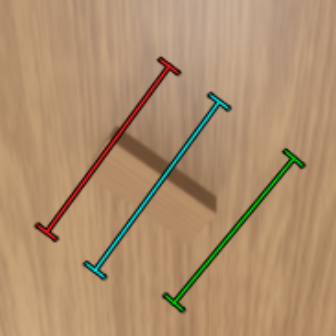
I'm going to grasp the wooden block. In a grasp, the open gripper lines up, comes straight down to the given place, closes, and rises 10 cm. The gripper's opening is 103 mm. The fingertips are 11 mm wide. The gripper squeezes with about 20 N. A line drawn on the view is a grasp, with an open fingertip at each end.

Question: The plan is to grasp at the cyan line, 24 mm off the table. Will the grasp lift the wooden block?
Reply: No.
